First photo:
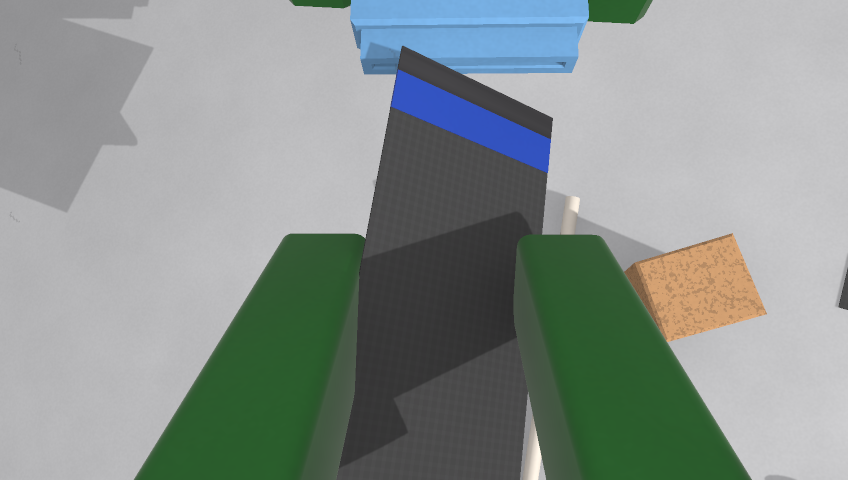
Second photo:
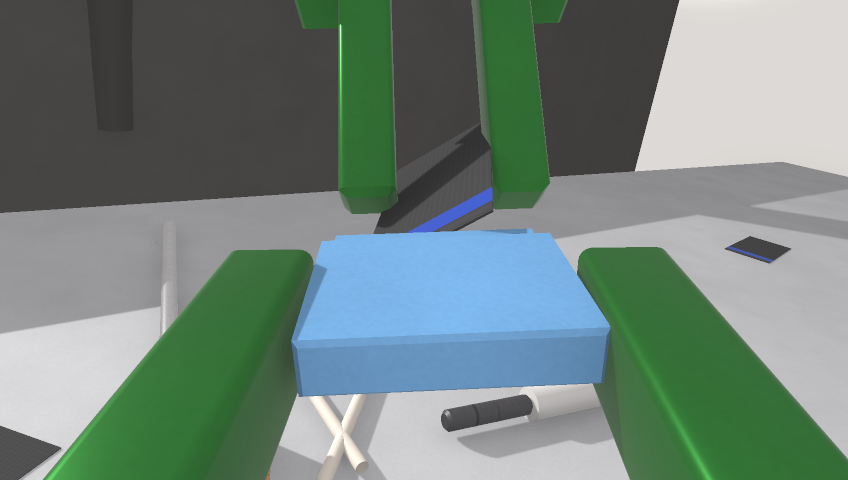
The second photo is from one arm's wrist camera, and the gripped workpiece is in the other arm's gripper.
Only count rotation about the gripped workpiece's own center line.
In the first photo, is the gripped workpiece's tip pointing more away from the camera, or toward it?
away
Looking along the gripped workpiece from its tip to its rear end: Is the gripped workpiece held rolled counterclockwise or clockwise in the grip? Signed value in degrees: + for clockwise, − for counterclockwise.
-31
